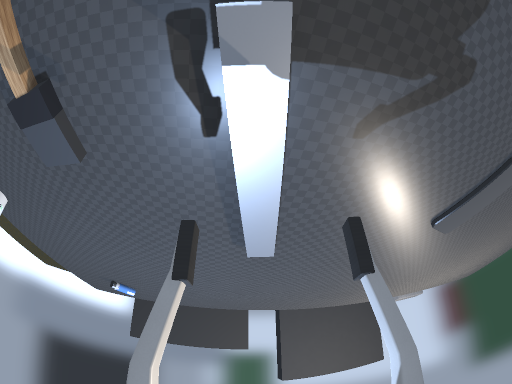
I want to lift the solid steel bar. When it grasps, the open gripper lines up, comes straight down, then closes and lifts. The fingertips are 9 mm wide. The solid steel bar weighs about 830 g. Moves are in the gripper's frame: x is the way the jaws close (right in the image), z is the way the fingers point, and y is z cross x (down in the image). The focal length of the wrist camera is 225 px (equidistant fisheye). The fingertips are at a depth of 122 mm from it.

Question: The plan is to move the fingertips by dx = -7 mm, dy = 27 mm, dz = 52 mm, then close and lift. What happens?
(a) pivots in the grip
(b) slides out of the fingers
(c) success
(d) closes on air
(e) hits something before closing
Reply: c

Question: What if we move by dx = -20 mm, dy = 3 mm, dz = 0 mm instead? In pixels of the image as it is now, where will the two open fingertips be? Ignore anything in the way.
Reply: [167, 227] and [311, 226]

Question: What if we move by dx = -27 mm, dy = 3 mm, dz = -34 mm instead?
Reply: [144, 281] and [306, 285]

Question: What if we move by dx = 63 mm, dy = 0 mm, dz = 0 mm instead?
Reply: [310, 223] and [423, 216]

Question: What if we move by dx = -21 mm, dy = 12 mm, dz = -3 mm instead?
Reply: [168, 237] and [306, 237]
